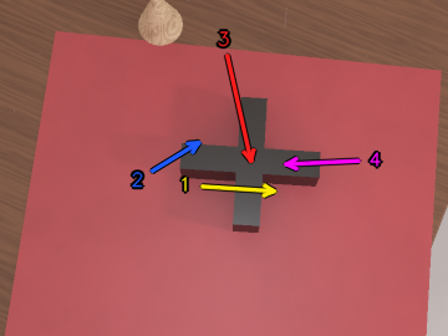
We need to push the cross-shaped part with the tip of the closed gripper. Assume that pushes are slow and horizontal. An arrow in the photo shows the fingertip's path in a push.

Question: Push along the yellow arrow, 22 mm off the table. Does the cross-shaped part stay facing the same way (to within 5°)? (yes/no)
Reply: no
